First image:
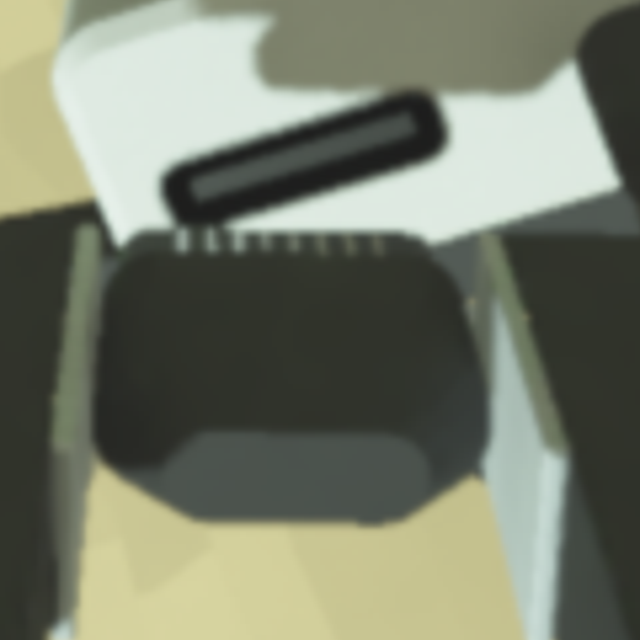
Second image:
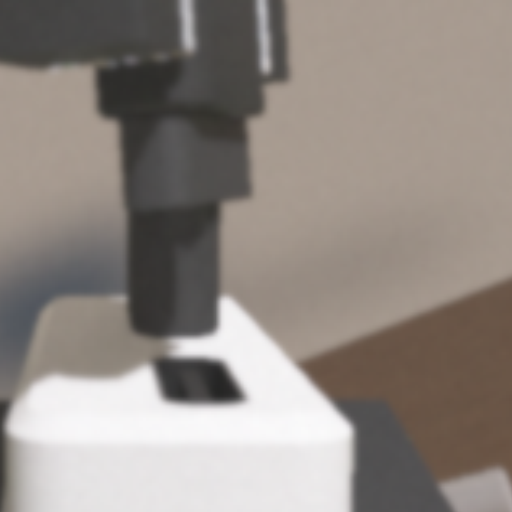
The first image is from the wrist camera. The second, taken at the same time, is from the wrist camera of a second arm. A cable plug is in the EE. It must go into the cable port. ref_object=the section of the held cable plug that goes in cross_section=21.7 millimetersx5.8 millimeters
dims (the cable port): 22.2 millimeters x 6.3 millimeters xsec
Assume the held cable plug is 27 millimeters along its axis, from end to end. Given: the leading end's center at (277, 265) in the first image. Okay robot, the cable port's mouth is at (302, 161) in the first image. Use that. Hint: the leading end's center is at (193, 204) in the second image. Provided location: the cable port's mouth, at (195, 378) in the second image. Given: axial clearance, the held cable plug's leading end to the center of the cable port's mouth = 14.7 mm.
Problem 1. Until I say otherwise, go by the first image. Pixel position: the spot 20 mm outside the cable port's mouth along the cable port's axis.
(315, 303)
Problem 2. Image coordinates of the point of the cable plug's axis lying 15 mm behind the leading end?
(286, 373)
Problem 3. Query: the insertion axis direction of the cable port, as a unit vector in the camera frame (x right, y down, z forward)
[0.02, -0.39, 0.92]
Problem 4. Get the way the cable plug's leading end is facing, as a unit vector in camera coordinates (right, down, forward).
[0.01, -0.32, 0.95]
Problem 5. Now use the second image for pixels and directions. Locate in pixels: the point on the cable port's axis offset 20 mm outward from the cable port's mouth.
(197, 138)
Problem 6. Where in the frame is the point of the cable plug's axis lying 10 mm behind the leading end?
(184, 79)
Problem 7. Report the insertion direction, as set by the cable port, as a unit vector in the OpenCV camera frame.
[0.00, 1.00, 0.09]
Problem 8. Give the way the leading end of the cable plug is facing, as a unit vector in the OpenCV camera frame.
[0.07, 1.00, 0.06]
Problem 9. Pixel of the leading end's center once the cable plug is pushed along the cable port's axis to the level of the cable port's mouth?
(191, 383)
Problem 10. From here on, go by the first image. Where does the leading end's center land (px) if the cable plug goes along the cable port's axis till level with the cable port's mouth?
(271, 165)
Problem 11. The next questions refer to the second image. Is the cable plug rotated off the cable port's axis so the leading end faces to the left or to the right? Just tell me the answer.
right
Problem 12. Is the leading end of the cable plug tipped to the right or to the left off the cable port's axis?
right
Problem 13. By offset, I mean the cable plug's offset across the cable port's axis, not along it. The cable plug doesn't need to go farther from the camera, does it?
Yes, it does.
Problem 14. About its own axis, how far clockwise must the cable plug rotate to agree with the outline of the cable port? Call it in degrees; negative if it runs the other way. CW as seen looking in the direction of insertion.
-20
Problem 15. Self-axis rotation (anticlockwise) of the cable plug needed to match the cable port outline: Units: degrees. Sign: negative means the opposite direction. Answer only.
20
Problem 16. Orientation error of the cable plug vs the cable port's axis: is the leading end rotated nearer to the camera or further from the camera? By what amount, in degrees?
nearer, 2°
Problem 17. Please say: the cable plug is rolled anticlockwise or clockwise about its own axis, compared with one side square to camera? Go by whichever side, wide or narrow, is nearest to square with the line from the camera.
clockwise
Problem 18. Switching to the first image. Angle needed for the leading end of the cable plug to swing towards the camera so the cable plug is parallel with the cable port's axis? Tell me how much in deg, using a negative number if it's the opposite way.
4
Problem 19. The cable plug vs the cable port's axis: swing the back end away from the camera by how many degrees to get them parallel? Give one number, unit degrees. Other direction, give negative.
4
